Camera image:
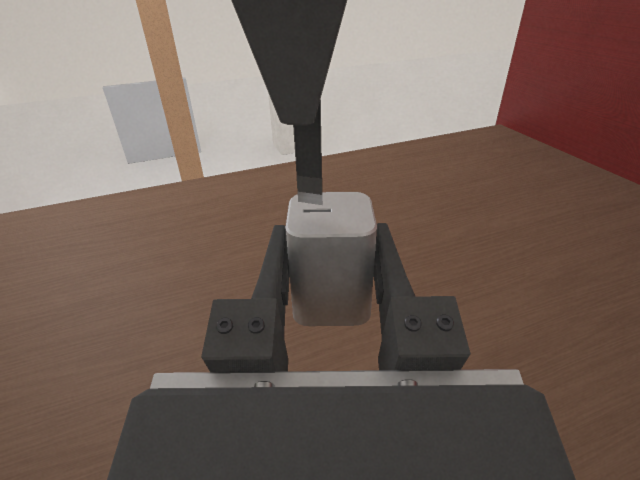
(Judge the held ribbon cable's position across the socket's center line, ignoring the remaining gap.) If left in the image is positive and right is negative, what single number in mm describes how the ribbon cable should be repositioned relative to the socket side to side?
-2.2 mm

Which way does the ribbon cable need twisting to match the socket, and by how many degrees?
Counterclockwise, 16°

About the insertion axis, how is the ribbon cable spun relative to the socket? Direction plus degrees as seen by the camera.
CW 16°

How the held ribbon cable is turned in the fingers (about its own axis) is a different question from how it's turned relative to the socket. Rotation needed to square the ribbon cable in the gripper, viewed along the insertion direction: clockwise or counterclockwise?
Counterclockwise

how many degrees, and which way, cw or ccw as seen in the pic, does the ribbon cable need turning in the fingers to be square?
10° ccw

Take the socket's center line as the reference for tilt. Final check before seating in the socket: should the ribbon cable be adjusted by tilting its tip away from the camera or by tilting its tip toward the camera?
It should be adjusted by tilting its tip 7° toward the camera.

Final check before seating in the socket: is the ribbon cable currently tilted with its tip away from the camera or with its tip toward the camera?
It is tilted with its tip 7° away from the camera.

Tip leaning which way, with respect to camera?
Away from the camera.

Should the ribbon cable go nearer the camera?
No
